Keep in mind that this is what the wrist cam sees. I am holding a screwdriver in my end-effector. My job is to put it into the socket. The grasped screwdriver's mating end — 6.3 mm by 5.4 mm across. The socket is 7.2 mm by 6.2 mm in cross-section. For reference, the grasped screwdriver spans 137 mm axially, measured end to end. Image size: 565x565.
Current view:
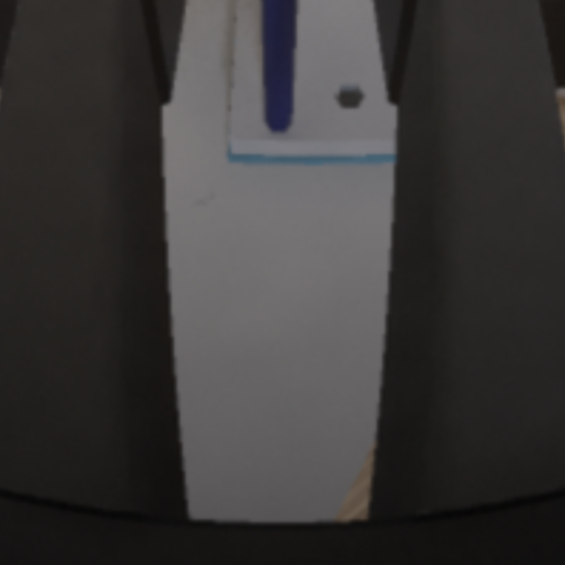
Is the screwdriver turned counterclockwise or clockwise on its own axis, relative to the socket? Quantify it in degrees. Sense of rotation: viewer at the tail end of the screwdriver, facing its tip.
Can't tell exactly from this view: probably between 14.0° clockwise and 14.0° counterclockwise. A closer look or another angle would help.
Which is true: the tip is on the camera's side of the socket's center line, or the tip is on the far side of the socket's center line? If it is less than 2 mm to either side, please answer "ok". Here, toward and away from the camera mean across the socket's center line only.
Camera's side
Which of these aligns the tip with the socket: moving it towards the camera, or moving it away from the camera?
Away
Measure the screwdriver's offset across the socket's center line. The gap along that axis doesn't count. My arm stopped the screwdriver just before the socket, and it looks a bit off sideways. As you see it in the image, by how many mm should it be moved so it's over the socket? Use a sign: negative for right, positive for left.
-15.1 mm
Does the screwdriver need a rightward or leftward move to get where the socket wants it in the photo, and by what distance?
Rightward, 15.1 mm
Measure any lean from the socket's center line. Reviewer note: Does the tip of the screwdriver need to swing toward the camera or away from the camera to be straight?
The tip needs to swing 5.3° away from the camera.
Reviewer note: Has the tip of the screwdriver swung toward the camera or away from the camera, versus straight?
The tip has swung 5.3° toward the camera.
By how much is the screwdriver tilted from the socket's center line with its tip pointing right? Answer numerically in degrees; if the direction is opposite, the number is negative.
0.5
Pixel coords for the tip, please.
(278, 122)
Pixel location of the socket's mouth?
(349, 96)
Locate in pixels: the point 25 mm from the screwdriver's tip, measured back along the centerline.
(278, 75)
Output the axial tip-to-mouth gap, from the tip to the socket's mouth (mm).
0.4
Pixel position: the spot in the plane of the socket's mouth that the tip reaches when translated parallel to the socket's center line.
(278, 123)
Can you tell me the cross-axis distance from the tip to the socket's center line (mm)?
17.4
